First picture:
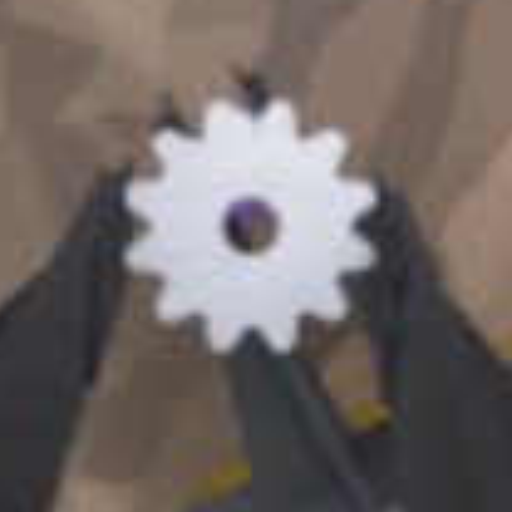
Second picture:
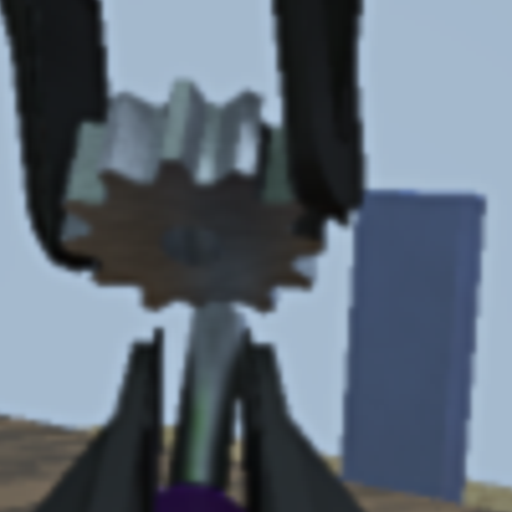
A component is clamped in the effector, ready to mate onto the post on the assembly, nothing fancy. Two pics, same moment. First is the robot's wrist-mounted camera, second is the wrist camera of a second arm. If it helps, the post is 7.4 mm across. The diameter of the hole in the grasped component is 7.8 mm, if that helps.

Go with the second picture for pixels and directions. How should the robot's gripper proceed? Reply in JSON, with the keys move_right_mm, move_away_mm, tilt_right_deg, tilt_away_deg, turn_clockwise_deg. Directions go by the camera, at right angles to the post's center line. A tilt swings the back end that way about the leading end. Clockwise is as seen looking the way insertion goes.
{"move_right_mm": 4.4, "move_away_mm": 12.8, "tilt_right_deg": 0, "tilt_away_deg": 0, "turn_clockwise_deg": 0}
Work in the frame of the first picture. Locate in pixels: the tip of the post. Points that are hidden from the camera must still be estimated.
[234, 132]
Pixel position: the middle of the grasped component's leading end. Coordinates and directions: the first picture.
[250, 231]
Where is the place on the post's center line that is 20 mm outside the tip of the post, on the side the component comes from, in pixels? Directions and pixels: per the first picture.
[232, 107]
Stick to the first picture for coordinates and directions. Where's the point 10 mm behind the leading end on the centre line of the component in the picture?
[250, 226]
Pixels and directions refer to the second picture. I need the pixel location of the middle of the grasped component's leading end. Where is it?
[192, 246]
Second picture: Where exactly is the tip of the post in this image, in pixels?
[220, 312]
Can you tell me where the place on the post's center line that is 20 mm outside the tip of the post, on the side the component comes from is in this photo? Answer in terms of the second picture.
[236, 189]
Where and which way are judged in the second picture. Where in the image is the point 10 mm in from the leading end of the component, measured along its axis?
[202, 180]
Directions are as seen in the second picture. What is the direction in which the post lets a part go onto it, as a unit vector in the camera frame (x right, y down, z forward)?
[-0.10, 0.88, -0.47]
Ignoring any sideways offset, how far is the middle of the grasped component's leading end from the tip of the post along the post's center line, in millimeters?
0.2 mm
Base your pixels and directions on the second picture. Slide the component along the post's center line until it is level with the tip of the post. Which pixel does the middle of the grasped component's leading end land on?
[192, 248]
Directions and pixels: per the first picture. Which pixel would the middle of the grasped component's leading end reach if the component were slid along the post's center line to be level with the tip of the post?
[250, 232]
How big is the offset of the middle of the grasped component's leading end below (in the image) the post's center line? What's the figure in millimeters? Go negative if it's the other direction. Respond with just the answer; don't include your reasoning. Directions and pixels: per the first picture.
13.4
